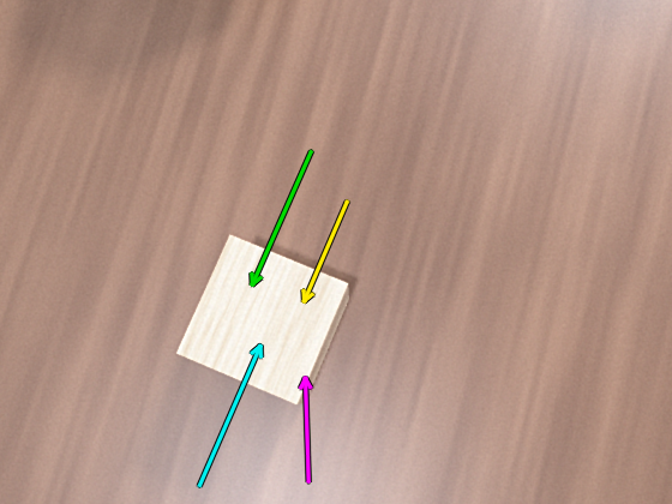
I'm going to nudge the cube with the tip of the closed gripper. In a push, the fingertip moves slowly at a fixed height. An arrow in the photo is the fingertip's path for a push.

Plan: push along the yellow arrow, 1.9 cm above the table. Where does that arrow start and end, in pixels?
From (347, 201) to (304, 301)

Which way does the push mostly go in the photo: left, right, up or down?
down

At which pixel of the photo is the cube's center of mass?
(269, 323)

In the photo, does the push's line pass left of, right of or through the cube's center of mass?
Right of it

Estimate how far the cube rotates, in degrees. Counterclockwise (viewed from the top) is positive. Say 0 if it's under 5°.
-20
